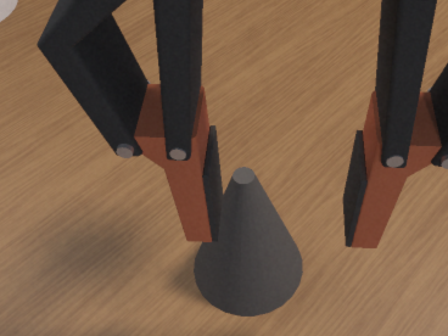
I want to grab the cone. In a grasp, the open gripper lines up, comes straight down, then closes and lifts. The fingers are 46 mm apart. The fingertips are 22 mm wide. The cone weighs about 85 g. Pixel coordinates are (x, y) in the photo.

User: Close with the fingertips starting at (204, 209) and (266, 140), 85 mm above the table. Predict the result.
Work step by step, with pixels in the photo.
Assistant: Way in: clear.
Between the pads: nothing. They close 5 mm short of it.
Answer: The fingers miss it, and close on air.
